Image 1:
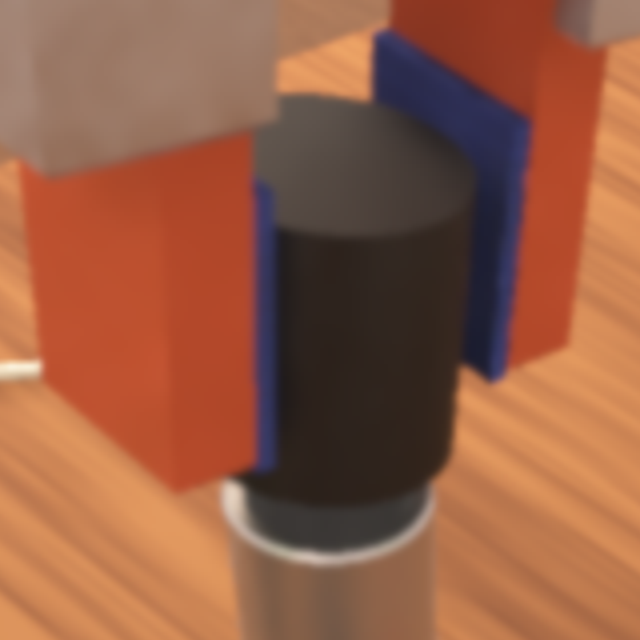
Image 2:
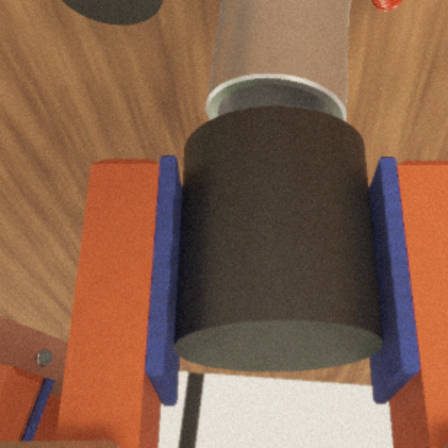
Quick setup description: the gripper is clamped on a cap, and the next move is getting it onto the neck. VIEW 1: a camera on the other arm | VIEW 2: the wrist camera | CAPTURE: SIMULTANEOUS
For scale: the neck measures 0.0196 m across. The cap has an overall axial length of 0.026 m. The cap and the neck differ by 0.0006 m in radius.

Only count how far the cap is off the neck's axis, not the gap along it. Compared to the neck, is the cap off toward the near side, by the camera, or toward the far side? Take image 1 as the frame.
Toward the far side, 0.8 mm.
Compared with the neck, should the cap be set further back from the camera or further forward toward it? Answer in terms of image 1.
Further forward
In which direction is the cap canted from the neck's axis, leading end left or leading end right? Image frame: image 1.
left
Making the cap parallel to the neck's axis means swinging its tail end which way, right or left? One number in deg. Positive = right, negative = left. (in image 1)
-5
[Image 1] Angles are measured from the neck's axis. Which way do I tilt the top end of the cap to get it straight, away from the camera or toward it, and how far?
Toward the camera, 3 degrees
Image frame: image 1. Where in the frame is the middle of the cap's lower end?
(322, 431)
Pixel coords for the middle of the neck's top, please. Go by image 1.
(329, 489)
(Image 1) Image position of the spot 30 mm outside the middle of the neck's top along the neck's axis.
(307, 193)
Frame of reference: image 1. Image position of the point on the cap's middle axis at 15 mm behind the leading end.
(325, 281)
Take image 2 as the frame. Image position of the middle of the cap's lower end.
(274, 152)
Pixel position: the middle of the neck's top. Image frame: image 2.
(275, 117)
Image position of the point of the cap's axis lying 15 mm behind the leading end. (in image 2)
(276, 259)
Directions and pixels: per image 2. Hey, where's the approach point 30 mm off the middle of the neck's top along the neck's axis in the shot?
(256, 334)
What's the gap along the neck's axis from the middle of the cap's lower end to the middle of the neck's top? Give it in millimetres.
6.0 mm
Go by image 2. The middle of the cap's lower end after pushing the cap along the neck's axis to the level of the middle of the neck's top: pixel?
(277, 114)
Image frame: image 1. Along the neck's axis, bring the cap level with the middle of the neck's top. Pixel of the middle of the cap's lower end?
(326, 483)
